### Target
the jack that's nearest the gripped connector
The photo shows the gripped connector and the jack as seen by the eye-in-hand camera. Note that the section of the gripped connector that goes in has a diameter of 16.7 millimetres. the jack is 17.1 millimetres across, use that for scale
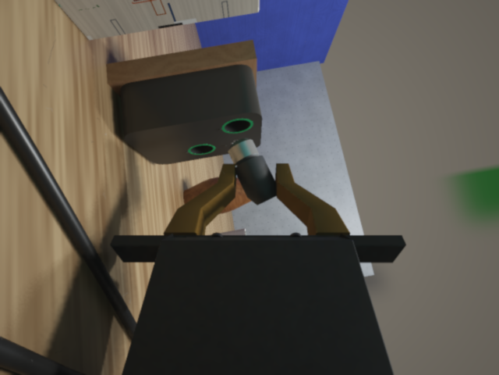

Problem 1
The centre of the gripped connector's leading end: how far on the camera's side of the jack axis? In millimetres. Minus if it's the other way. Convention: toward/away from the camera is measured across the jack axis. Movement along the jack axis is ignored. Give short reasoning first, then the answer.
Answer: Tip at (238, 142), jack at (237, 126)
Gap along the axis ≈ 12.2 mm
Pushed straight in, it lands at (235, 124)
Its miss has a component of 1.9 px toward the camera
Scale that way ≈ 0.69 px/mm
Offset = 1.9 / 0.69 = 2.8 mm
Final answer: 2.8

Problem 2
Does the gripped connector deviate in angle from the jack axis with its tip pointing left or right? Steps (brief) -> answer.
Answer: Tip at (238, 142)
30 mm back along its center line: (259, 186)
If it were straight, that would be at (246, 189)
The difference has a component of 13.4 px right
At about 1.65 px/mm, that's 13.4 / 1.65 = 8.1 mm
Its back end leans asin(8.1 / 30) = 16° that way, so its tip points left
Final answer: Left
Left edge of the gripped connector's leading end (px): (230, 146)
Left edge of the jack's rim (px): (224, 128)
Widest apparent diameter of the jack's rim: 27 px
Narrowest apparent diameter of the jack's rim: 12 px
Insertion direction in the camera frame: [-0.17, -0.96, 0.20]
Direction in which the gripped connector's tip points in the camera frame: [-0.43, -0.90, 0.08]
